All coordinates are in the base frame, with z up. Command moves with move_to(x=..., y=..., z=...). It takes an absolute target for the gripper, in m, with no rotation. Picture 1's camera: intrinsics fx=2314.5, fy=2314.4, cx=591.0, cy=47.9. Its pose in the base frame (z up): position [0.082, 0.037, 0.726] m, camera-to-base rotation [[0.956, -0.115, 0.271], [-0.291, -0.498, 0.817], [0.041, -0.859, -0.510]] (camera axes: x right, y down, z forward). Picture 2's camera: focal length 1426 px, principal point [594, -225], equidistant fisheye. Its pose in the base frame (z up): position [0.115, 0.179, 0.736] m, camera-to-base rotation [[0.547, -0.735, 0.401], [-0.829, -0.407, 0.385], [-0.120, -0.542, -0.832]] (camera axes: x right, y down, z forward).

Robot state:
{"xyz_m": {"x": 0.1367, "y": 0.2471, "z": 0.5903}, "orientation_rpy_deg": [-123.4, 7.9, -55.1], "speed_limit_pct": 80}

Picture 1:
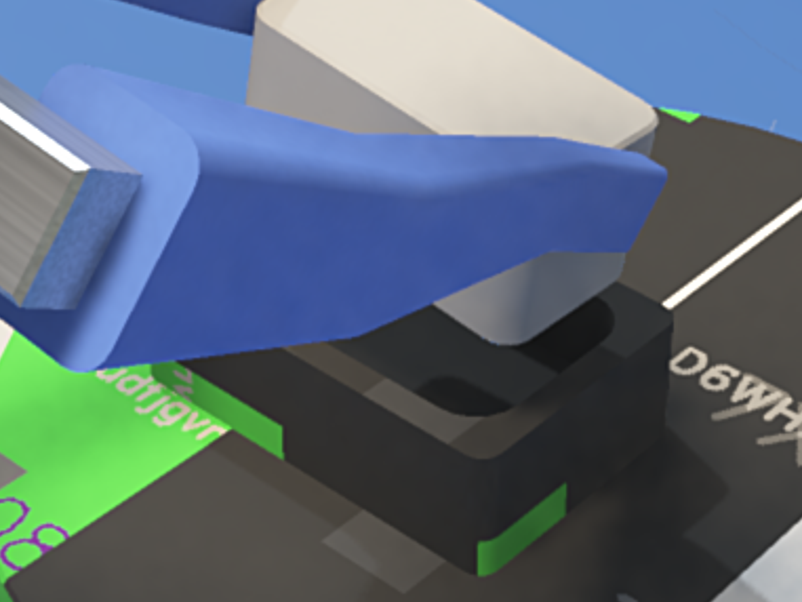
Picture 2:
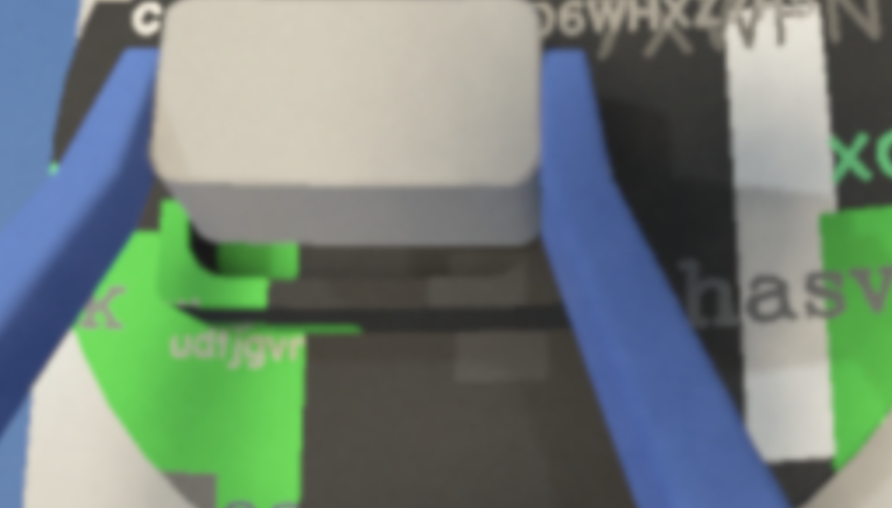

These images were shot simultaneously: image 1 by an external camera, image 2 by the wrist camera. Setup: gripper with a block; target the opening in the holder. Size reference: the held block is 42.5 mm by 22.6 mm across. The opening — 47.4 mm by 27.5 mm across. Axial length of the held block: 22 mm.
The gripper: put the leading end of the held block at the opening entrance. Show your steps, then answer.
Now at {"x": 0.1367, "y": 0.2471, "z": 0.5903}
Move by {"x": -0.0013, "y": 0.0053, "z": -0.0134}
x: 0.1367 - 0.0013 = 0.1354
y: 0.2471 + 0.0053 = 0.2524
z: 0.5903 - 0.0134 = 0.5769
Final answer: move_to(x=0.1354, y=0.2524, z=0.5769)

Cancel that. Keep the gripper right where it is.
move_to(x=0.1367, y=0.2471, z=0.5903)
